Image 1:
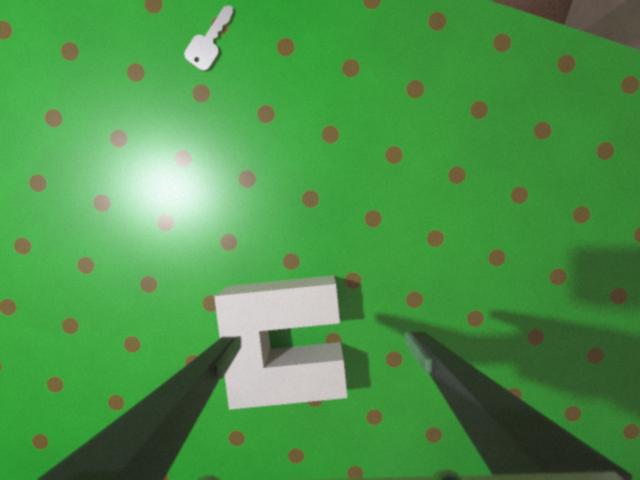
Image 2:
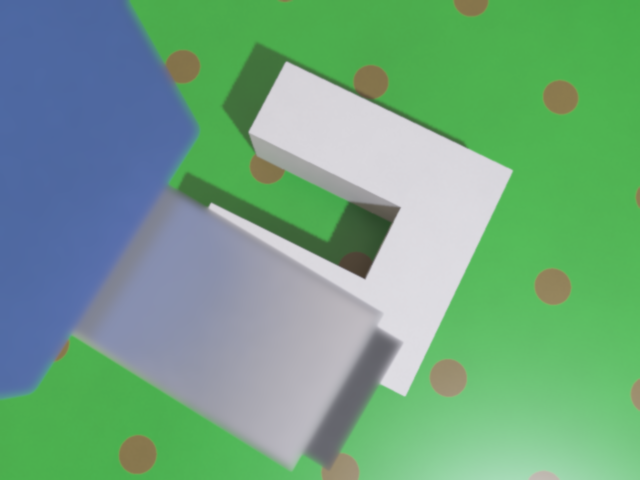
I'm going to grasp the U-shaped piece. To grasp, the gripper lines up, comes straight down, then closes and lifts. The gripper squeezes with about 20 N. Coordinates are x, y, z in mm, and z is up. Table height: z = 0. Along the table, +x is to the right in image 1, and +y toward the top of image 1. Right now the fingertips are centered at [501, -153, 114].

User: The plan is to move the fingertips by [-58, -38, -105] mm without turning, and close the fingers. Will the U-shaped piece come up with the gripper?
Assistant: Yes

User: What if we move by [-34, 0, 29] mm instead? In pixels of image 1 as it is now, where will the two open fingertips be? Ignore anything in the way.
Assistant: [107, 378] and [319, 373]

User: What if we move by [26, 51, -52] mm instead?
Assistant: [309, 215] and [428, 212]

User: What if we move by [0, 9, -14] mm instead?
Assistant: [249, 309] and [397, 305]
